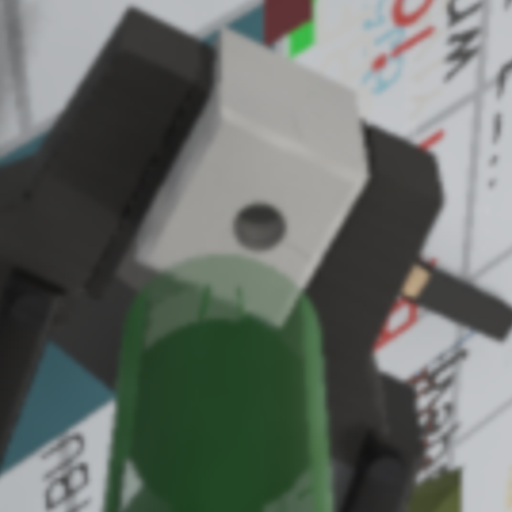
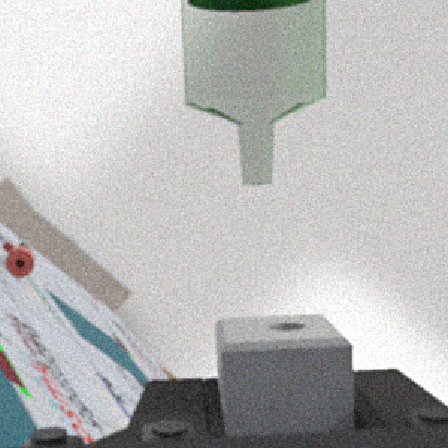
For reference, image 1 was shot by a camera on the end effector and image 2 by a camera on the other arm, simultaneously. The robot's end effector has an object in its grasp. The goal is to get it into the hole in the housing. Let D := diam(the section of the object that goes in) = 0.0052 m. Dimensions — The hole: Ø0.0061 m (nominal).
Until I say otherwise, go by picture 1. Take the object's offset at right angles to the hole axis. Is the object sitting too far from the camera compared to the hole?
No
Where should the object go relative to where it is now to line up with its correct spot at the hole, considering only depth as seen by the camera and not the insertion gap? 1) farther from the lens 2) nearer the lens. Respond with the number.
1
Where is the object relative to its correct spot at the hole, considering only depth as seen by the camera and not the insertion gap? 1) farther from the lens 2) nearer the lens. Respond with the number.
2
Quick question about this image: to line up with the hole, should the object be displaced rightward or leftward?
It should be displaced rightward.
